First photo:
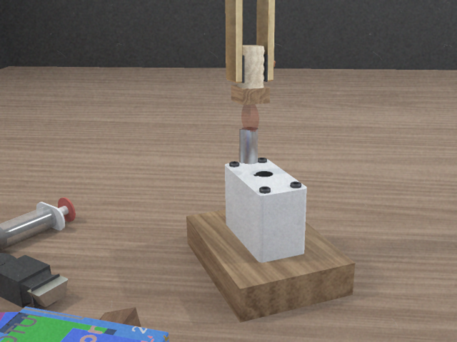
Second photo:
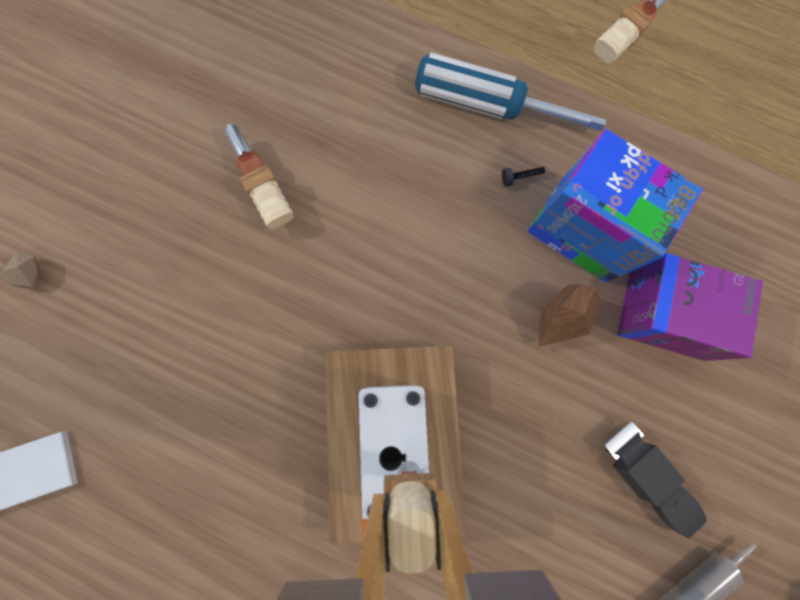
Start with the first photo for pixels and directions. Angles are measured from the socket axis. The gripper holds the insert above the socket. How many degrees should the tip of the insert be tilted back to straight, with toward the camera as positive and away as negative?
-4°
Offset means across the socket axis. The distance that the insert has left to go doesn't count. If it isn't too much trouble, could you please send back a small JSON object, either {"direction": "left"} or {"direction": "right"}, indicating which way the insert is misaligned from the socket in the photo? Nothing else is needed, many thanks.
{"direction": "left"}
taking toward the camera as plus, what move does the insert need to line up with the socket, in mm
+1.4 mm
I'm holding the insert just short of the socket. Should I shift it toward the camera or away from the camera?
I should shift it toward the camera.
